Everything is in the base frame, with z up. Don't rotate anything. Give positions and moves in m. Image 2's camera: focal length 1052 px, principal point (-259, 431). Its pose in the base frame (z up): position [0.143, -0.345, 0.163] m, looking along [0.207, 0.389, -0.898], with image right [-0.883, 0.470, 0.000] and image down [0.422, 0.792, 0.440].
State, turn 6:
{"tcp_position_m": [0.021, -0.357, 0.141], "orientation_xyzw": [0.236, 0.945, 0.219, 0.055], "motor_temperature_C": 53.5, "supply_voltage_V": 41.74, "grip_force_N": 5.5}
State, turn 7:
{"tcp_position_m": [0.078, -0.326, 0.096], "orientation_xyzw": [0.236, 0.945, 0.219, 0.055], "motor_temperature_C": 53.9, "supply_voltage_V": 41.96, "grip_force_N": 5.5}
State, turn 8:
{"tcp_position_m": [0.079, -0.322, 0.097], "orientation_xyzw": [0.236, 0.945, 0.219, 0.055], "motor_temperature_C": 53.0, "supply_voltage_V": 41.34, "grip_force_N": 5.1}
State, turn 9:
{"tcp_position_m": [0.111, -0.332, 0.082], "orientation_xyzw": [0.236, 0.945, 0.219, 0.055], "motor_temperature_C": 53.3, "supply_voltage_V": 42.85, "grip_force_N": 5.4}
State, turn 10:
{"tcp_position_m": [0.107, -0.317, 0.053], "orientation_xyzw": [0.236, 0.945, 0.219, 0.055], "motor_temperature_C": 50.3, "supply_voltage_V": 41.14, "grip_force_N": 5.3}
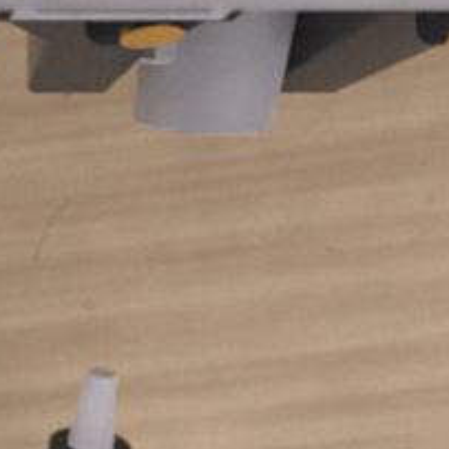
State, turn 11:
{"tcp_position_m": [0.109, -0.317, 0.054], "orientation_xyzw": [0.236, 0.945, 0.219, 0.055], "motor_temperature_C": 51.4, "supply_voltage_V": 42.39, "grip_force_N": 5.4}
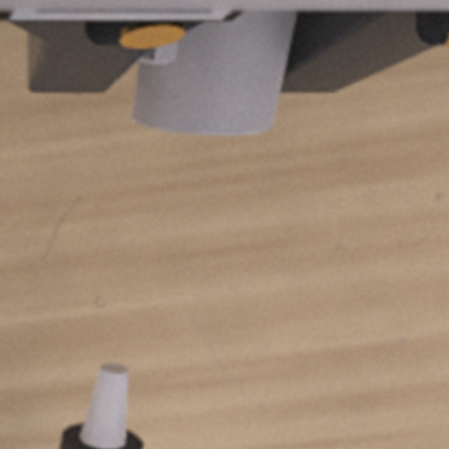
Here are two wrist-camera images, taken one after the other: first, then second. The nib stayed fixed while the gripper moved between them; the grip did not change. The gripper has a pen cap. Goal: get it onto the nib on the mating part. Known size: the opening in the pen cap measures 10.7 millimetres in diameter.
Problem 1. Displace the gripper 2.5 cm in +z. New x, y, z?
[0.109, -0.317, 0.079]
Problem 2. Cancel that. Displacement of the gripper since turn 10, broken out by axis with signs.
[0.002, 0.000, 0.001]
